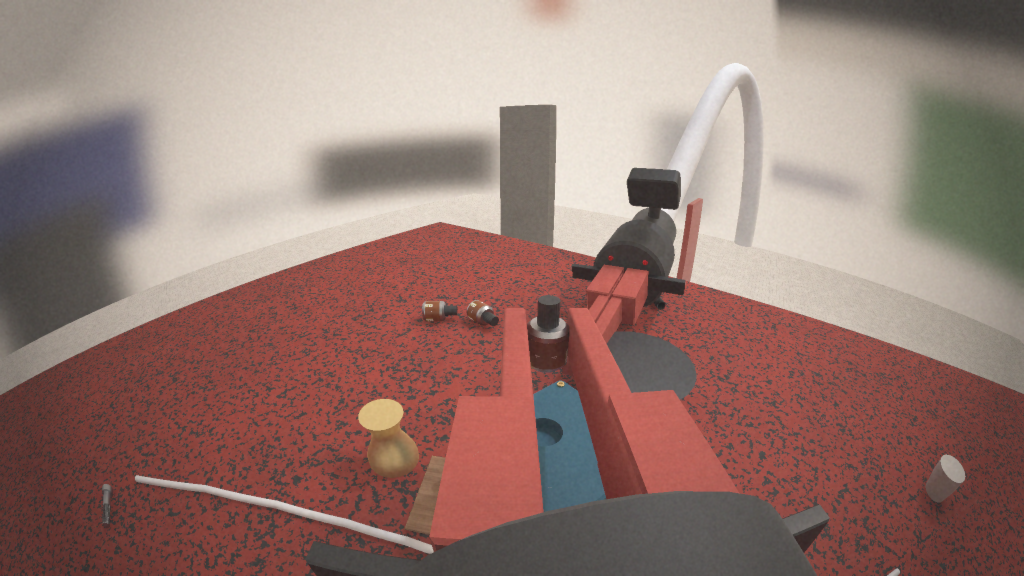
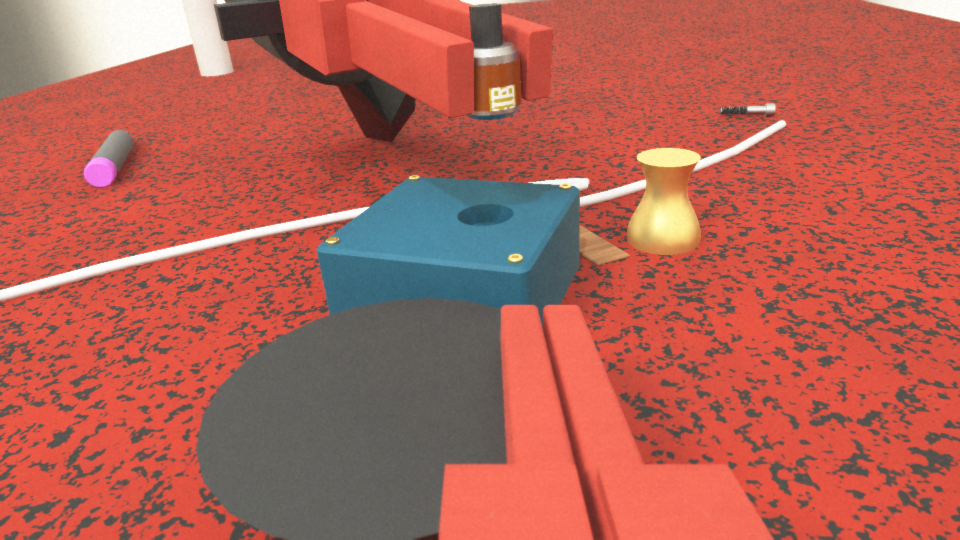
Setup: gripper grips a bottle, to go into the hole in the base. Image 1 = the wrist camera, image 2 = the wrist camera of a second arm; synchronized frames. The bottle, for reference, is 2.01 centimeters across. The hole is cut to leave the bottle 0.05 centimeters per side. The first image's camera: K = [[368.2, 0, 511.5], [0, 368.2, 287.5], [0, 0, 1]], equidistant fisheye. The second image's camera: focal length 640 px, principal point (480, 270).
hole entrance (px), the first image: (543, 431)
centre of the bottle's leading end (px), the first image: (545, 362)
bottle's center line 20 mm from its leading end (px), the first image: (547, 327)
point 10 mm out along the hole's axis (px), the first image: (544, 418)
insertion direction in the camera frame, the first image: [0.00, 0.91, 0.41]
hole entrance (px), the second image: (485, 214)
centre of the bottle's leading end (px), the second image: (491, 113)
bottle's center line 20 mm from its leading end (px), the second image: (487, 51)
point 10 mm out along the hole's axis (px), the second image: (483, 189)
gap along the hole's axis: 39.1 mm
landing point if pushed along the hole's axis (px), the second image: (498, 221)
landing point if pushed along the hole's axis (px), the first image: (542, 419)
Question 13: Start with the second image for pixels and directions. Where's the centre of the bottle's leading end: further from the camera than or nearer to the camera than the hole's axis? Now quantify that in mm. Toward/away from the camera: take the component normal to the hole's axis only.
7.7 mm nearer
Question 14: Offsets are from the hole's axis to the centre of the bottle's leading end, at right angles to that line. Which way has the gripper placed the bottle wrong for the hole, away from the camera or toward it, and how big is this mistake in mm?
Toward the camera, 7.7 mm.
